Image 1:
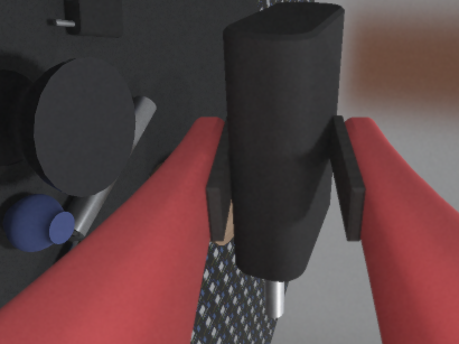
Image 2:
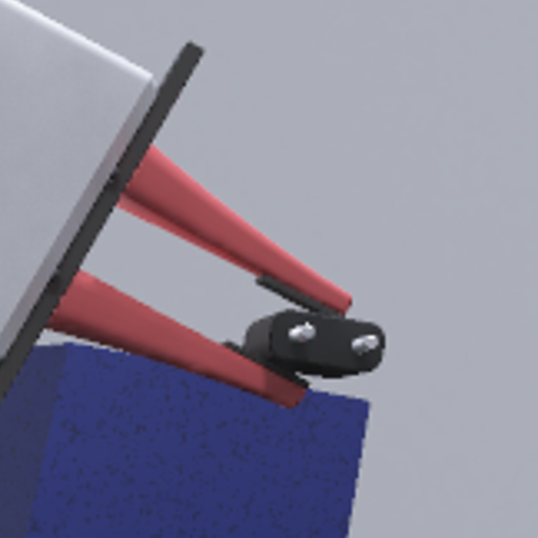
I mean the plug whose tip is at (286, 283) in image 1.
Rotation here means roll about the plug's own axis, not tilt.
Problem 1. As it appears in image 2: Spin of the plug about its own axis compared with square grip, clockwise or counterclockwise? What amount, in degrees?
Counterclockwise, 17 degrees

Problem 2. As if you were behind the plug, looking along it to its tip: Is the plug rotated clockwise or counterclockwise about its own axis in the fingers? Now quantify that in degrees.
Clockwise, 17 degrees

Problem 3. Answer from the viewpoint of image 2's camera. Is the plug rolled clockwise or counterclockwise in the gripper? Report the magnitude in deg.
Counterclockwise, 17 degrees

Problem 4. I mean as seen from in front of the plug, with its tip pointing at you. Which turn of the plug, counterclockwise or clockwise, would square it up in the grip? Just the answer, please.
Clockwise
